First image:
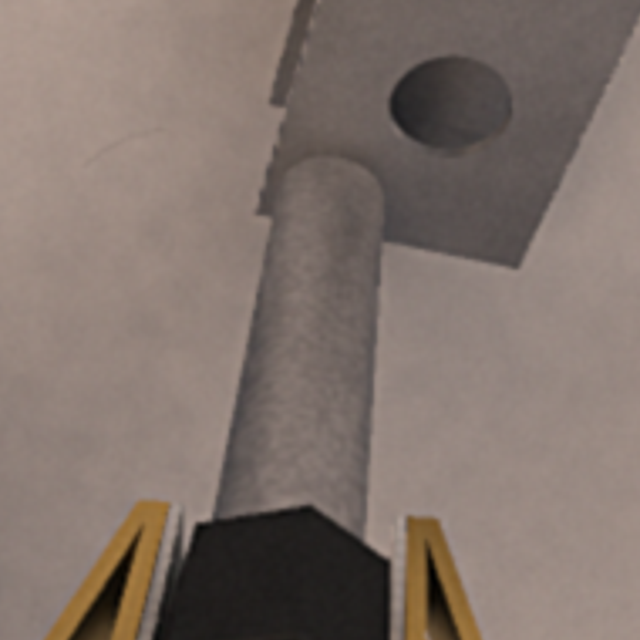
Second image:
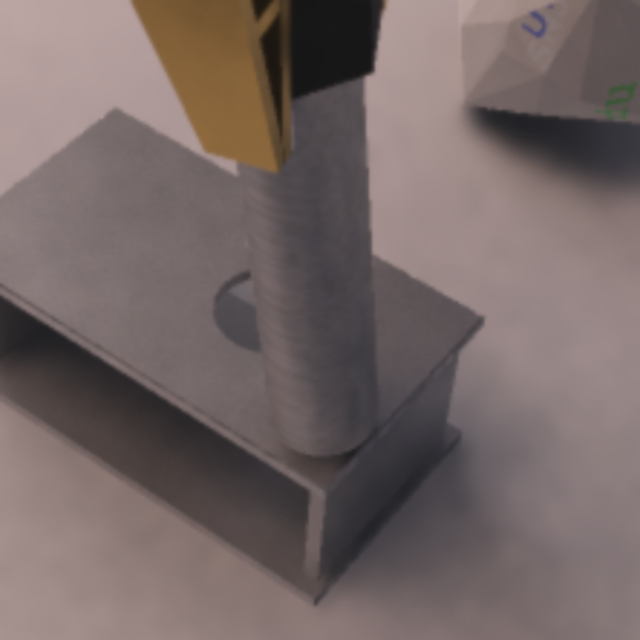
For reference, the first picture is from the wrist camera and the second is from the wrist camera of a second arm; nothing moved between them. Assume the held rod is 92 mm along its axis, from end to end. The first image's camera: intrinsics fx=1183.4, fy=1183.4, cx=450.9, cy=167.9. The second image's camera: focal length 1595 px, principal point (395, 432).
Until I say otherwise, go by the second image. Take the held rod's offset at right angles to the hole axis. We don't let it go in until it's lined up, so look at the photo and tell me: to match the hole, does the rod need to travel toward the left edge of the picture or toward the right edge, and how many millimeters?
Toward the left edge, 10.2 mm

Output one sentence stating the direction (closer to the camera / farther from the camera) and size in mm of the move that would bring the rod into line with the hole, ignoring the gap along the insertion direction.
Move it 23.7 mm farther from the camera.

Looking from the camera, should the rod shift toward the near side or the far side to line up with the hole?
Far side

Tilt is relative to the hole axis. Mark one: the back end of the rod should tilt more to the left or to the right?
right

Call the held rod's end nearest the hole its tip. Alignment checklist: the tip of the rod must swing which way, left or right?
left

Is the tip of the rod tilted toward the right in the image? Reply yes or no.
yes
